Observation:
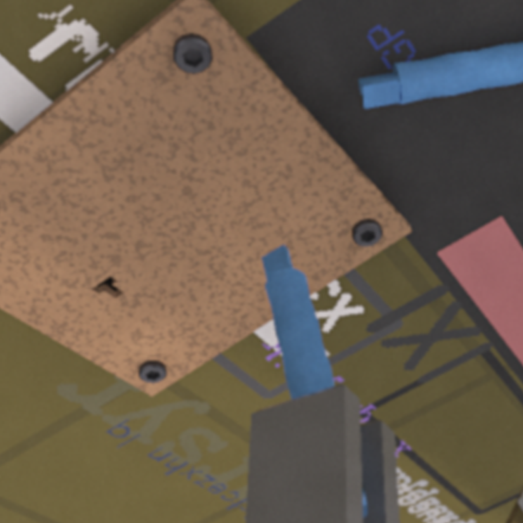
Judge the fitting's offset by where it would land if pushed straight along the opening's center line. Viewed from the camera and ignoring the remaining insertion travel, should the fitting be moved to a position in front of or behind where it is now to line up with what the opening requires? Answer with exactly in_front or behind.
behind
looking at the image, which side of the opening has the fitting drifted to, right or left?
right
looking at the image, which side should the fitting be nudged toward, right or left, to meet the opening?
left
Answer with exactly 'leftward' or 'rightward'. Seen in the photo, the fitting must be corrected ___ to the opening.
leftward
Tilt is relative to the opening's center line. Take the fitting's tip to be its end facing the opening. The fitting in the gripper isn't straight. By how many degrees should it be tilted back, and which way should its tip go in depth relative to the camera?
2°, tip toward the camera
